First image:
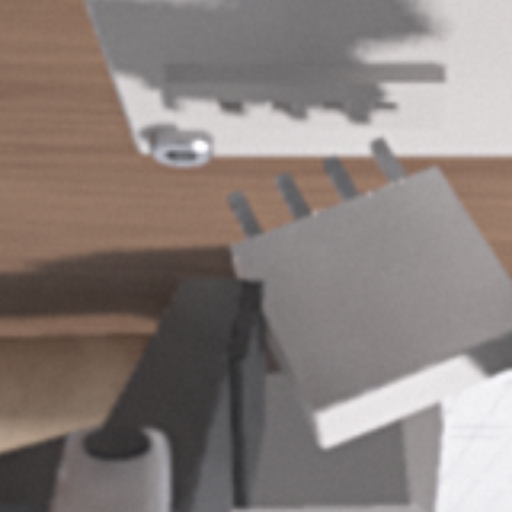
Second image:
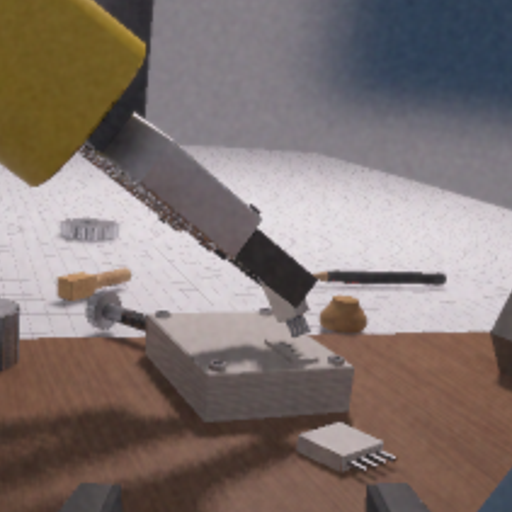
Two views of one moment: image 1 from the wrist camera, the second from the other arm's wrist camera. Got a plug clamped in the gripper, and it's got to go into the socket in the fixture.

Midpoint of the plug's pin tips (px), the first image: (306, 170)
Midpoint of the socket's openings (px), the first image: (306, 107)
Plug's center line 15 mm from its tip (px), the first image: (367, 276)
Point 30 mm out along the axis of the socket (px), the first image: (301, 407)
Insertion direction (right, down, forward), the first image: [0.01, -0.88, 0.47]
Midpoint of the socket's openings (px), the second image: (291, 348)
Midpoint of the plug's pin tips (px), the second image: (301, 335)
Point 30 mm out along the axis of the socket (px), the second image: (299, 273)
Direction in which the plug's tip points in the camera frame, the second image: [0.40, 0.92, -0.01]
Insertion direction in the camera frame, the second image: [-0.08, 0.96, 0.27]
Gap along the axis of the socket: 0.51 cm
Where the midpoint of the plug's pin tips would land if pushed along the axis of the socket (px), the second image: (300, 347)
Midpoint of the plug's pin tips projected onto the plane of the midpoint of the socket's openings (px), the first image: (307, 122)
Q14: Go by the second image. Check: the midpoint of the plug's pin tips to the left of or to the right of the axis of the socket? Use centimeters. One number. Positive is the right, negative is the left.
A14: 0.35
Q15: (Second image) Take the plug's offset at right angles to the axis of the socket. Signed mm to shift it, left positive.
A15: 3.5 mm
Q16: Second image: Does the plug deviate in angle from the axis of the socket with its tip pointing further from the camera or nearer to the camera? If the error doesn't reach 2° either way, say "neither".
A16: Nearer
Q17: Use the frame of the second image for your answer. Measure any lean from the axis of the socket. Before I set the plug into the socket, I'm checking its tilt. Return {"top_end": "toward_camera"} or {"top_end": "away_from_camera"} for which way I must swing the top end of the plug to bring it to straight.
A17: {"top_end": "toward_camera"}
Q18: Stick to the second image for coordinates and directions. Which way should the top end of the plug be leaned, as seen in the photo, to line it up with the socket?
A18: Right
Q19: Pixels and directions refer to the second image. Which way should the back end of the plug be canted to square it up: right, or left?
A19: It should be canted right.
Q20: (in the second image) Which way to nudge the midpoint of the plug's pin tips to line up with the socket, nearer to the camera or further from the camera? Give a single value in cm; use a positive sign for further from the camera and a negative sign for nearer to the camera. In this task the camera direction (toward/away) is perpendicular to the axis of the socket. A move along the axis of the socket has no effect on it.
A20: -0.17
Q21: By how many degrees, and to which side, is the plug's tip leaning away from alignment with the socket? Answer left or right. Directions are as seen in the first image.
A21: 23 degrees, left
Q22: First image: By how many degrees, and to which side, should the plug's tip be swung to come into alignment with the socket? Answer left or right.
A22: 23 degrees, right
